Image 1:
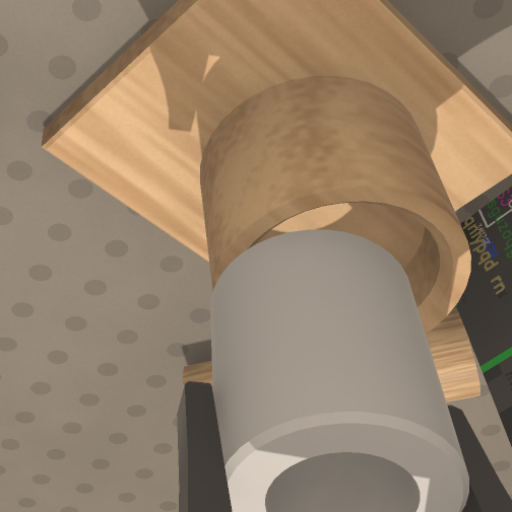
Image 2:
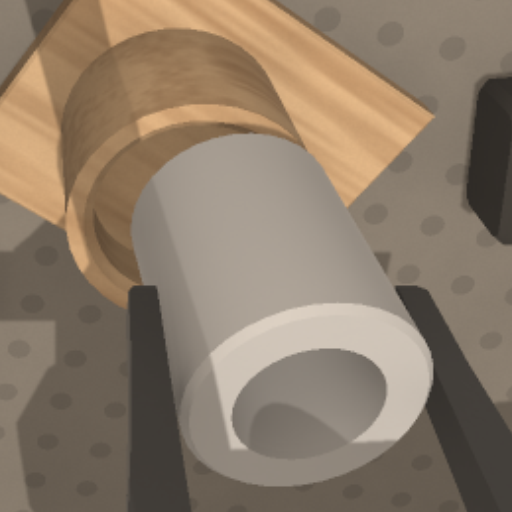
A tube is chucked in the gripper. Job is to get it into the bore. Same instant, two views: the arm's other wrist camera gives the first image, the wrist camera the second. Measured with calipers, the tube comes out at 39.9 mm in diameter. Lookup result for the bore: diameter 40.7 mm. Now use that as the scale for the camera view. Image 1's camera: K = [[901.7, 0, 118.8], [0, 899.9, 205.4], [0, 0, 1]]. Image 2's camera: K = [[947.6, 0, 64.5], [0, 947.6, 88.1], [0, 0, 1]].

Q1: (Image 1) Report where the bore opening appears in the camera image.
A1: [340, 284]
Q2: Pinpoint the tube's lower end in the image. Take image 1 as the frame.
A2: [309, 308]
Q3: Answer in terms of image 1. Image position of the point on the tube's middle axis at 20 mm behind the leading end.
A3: [322, 381]
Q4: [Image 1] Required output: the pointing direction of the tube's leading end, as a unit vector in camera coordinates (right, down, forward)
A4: [0.06, -0.58, 0.81]
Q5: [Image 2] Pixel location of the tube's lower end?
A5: [232, 219]
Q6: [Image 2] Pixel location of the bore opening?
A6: [195, 219]
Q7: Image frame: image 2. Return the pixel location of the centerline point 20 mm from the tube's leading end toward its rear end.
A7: [261, 290]
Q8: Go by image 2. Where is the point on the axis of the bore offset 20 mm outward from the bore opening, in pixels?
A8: [211, 281]
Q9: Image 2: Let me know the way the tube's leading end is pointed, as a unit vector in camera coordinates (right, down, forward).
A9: [-0.11, -0.50, 0.86]
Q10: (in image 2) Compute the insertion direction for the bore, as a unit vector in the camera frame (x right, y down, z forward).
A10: [-0.03, -0.44, 0.90]
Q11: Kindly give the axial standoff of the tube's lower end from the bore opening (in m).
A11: 0.0045
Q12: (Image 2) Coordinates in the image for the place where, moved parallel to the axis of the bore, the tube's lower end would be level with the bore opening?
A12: [227, 206]
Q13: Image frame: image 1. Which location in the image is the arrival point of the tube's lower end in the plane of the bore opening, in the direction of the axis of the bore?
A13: [306, 291]
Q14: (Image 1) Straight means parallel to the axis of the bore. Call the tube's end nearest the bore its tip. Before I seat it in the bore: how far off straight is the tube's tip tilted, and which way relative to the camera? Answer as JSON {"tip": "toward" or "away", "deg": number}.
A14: {"tip": "away", "deg": 6}
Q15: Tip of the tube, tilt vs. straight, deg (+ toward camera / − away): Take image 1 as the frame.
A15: -6°
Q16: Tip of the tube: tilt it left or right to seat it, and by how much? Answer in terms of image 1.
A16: Left by 2°
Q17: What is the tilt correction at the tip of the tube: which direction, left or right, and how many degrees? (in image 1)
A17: Left, 2°
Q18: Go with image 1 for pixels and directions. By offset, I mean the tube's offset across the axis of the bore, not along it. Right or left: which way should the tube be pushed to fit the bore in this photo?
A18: It should be pushed to the right.
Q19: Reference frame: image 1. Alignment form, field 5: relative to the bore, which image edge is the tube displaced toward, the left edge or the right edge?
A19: Left edge
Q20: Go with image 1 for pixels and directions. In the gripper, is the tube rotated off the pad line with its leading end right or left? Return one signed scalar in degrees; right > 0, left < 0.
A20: 5
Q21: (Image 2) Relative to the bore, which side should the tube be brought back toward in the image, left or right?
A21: Left
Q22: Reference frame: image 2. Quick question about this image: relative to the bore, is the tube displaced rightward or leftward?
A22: It's displaced rightward.
